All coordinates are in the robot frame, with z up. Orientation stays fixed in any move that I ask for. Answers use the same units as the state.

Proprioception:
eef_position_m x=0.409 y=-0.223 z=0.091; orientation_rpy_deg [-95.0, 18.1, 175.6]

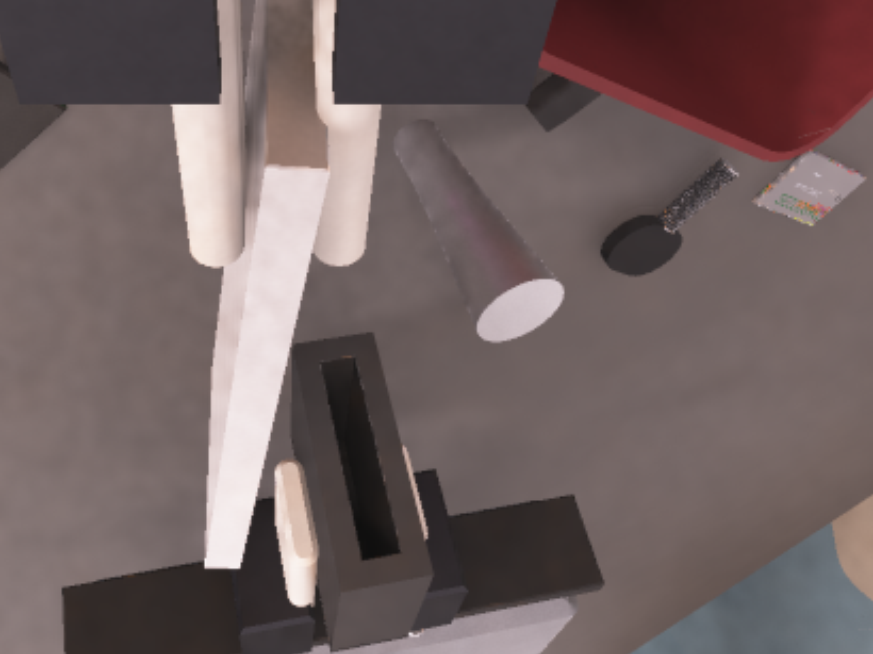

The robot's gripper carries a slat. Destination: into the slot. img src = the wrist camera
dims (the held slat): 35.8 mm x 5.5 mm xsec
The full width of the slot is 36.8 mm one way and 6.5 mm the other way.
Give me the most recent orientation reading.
[-95.0, 18.1, 175.6]
